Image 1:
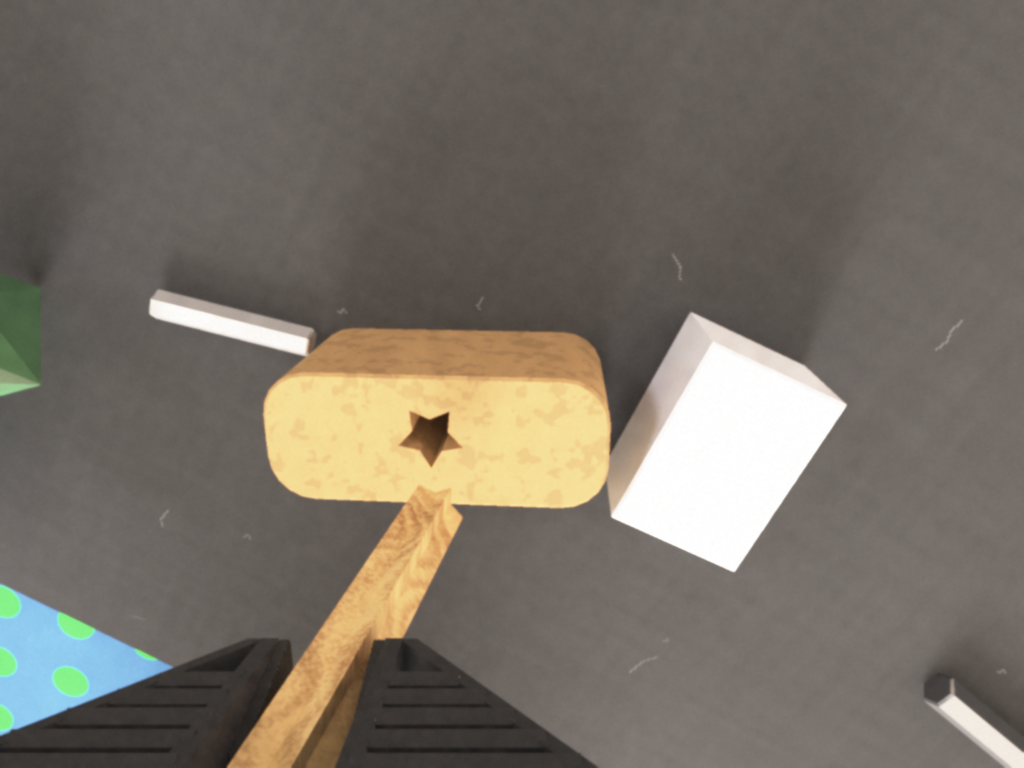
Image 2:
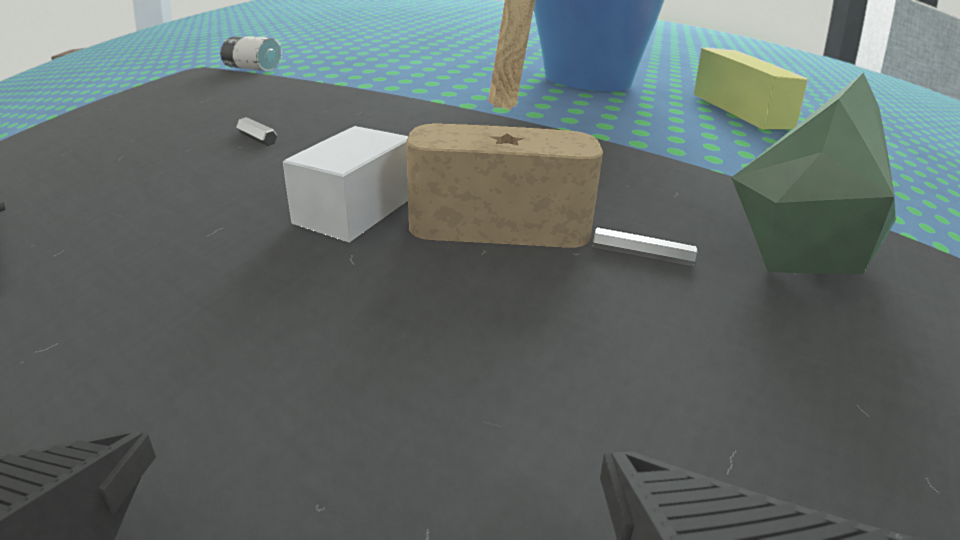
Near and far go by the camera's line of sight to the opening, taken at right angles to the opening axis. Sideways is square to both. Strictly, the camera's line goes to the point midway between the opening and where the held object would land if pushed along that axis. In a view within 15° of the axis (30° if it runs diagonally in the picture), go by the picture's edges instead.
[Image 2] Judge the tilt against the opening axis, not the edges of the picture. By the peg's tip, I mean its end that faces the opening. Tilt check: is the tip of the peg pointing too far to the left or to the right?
left

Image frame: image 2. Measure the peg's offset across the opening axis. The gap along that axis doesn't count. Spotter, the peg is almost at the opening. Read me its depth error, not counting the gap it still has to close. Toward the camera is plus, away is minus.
-9.0 mm

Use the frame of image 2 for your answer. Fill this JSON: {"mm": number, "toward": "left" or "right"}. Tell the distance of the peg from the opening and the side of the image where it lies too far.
{"mm": 2.2, "toward": "left"}
